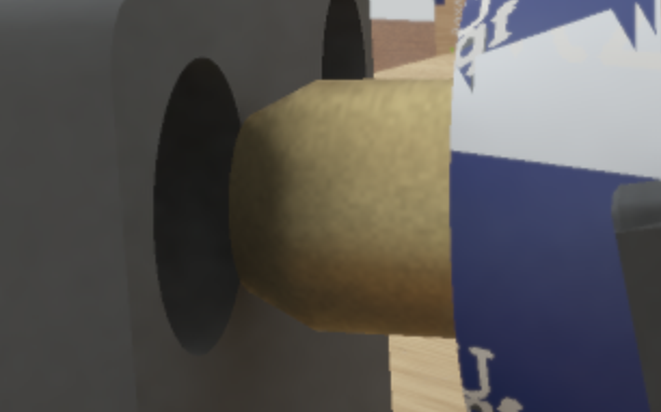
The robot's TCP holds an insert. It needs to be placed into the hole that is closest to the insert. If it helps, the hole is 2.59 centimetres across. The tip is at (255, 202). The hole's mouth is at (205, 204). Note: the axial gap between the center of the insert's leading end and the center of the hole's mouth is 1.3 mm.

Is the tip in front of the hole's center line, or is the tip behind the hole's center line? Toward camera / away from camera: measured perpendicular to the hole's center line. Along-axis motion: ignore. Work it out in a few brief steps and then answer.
Tip at (255, 202), hole at (205, 204)
Gap along the axis ≈ 1.3 mm
Pushed straight in, it lands at (242, 202)
Its miss has a component of 37.1 px away from the viewer
Scale that way ≈ 3.31 px/mm
Offset = 37.1 / 3.31 = 11.2 mm
So: Behind
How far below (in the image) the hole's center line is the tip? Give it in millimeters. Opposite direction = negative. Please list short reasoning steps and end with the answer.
Tip at (255, 202), hole at (205, 204)
Gap along the axis ≈ 1.3 mm
Pushed straight in, it lands at (242, 202)
Its miss has a component of 2.8 px toward the top of the picture
Scale that way ≈ 11.02 px/mm
Offset = 2.8 / 11.02 = 0.3 mm
So: -0.3
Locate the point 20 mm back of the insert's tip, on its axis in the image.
(470, 207)
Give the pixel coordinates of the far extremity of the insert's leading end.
(278, 203)
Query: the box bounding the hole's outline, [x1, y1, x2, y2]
[153, 57, 247, 355]
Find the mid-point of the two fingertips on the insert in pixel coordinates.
(643, 220)
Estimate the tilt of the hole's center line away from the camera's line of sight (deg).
72
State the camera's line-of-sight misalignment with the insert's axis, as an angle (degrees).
74
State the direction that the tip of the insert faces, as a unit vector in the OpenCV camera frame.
[-0.93, 0.03, 0.36]
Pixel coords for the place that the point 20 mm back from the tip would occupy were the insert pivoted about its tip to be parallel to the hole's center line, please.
(470, 207)
